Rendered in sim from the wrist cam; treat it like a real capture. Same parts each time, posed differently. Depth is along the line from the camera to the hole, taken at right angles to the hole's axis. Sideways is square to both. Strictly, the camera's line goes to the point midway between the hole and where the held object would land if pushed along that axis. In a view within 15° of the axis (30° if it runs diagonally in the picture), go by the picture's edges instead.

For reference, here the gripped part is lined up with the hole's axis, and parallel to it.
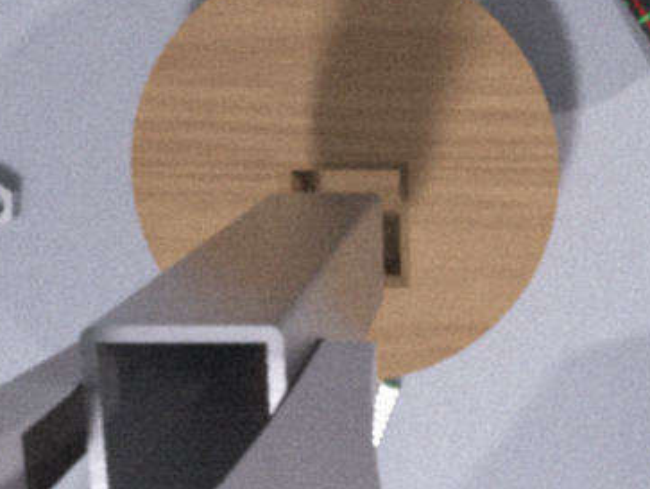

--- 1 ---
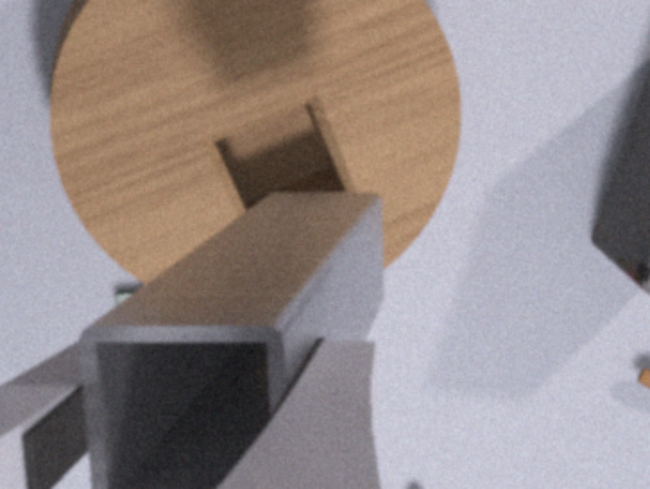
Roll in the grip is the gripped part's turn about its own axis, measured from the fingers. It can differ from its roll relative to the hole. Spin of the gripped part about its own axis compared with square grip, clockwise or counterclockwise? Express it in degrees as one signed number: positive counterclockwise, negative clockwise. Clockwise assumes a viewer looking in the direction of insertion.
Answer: 0
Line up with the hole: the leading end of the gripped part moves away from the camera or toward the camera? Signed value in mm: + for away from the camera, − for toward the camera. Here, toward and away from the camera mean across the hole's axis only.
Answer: 0
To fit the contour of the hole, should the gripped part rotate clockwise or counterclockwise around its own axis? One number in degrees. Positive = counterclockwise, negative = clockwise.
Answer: 20
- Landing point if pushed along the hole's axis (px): (283, 170)
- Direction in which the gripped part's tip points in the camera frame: [0.00, -0.23, 0.97]

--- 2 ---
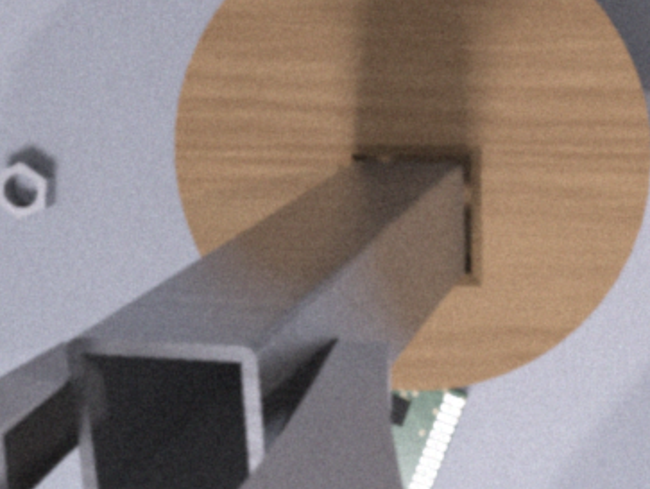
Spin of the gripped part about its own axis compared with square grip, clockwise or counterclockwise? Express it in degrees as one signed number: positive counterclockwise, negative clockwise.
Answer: 0
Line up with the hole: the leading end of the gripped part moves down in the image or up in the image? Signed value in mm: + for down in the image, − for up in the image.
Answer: 0
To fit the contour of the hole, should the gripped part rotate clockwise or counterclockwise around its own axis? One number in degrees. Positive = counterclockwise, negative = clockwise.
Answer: 0
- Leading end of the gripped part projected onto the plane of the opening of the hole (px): (409, 216)
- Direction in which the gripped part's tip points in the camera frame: [0.18, -0.29, 0.94]

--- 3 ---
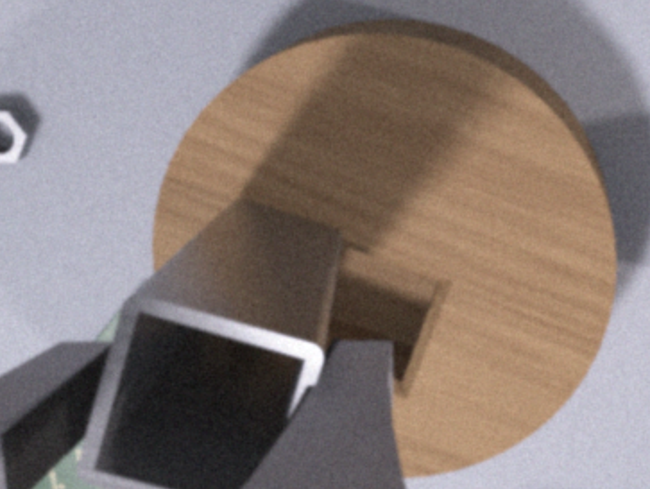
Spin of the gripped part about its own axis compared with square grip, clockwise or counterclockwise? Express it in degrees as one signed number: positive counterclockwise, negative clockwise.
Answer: -18
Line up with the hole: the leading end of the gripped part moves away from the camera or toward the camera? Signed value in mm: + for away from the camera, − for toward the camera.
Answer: 1
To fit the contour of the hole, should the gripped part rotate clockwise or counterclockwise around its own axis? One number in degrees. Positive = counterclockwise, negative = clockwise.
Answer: -2
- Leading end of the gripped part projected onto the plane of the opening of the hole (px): (278, 260)
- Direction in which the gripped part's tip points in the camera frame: [-0.11, -0.18, 0.98]
